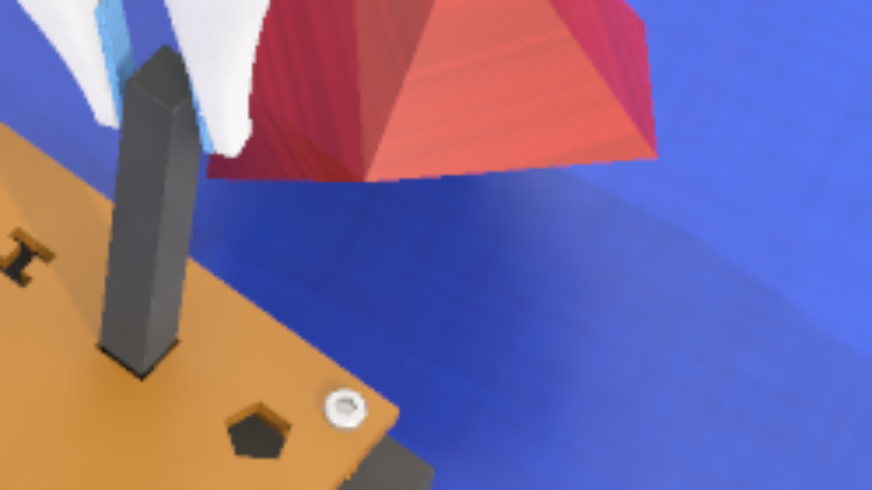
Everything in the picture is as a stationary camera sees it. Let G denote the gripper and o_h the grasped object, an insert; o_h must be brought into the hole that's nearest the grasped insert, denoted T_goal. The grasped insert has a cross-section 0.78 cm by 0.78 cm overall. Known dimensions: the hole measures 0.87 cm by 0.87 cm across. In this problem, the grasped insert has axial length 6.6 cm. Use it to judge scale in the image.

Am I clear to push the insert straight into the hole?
Yes. It's lined up and straight, so push it straight in.

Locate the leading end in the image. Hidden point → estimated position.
[137, 342]

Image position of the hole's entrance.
[137, 343]

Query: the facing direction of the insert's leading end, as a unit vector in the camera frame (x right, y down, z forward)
[-0.06, 0.65, 0.76]

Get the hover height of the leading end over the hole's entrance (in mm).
0.2

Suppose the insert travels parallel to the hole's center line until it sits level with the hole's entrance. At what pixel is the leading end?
[137, 343]

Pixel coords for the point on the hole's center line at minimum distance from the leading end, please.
[137, 342]

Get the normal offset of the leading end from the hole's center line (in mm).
0.1
